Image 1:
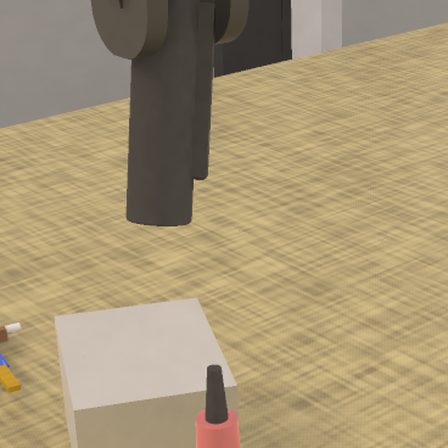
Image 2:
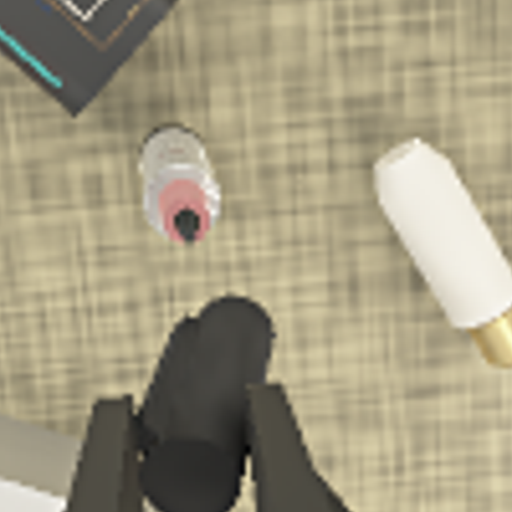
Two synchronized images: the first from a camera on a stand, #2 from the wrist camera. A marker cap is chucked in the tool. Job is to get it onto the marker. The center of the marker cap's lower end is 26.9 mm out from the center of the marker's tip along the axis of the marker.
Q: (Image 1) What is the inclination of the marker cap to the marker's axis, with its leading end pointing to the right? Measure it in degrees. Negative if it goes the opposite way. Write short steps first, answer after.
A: Leading end at (158, 221)
30 mm back along its center line: (166, 40)
If it were straight, that would be at (146, 46)
The difference has a component of 19.2 px to the right
At about 6.26 px/mm, that's 19.2 / 6.26 = 3.1 mm
Its tail end leans asin(3.1 / 30) = 6° that way, so its leading end points to the left
=> -6

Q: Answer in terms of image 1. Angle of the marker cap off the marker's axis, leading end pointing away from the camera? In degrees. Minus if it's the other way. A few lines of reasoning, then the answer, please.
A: If it were straight, the marker cap would be seen about 68° from end-on
It's seen about 81° from end-on
Its tail end leans 81 - 68 = 13° further from the camera, so its leading end points nearer to the camera
=> -13

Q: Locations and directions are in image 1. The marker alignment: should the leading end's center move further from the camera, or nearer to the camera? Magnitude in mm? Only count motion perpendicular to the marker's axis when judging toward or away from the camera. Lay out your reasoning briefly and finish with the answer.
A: Image 1: leading end at (158, 221), marker at (214, 367)
Image 2: leading end at (234, 332), marker at (189, 234)
Let g be the gap along the axis, d the offset away from image 1's camera, and s the offset to the right in image 1
s ≈ -8.0 mm
In image 1 it looks 25.3 mm out along the axis: 0.87 g + 0.49 d + 0.01 s = 25.3
In image 2 it looks 3.2 mm across the axis (right is positive): -0.67 d - 0.74 s = 3.2
Solving: g = 26.9 mm, d = 4.1 mm
=> Nearer, 4.1 mm
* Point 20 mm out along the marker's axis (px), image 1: (209, 265)
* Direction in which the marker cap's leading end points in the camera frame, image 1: [-0.07, 0.97, 0.21]
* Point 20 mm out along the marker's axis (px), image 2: (196, 265)
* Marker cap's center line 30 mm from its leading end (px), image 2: (200, 444)
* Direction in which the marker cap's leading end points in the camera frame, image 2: [0.15, -0.44, 0.89]
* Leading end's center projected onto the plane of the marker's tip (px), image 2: (220, 282)
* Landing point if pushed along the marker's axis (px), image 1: (168, 359)

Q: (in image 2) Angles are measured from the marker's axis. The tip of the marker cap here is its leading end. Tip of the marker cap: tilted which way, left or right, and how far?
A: 12° to the right
